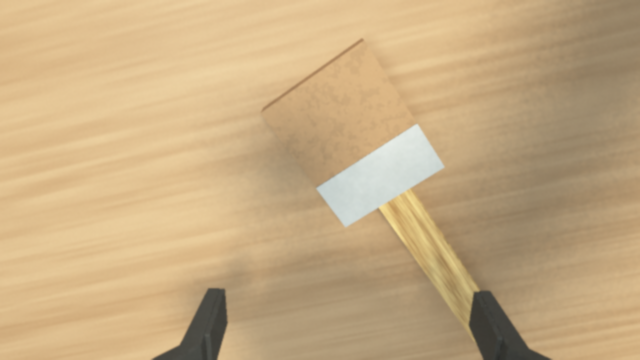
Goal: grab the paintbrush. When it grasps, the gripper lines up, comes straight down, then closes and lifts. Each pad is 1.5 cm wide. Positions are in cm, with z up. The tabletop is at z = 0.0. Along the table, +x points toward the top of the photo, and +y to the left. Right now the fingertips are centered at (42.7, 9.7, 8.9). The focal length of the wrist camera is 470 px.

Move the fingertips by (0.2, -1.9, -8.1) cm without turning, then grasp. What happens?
It's held firmly, and lifts cleanly.

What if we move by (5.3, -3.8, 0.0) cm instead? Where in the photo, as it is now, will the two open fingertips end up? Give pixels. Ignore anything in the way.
(339, 162) and (617, 165)

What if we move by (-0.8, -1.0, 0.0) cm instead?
(257, 323) and (497, 326)

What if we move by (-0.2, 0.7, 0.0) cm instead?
(207, 309) and (450, 312)
